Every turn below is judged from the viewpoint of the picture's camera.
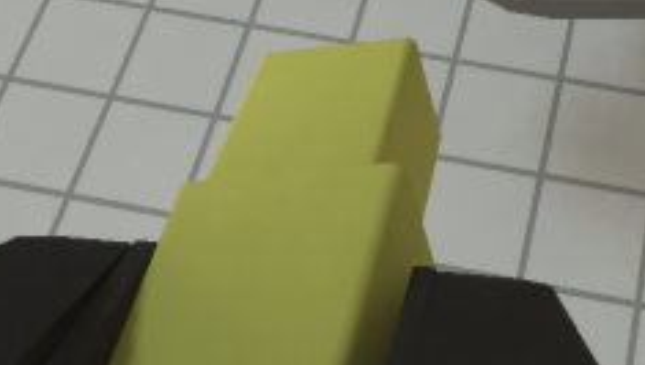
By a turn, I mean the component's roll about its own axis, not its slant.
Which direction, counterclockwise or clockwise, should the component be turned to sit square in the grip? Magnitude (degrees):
14 degrees clockwise

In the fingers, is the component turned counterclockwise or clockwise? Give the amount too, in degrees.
14 degrees counterclockwise
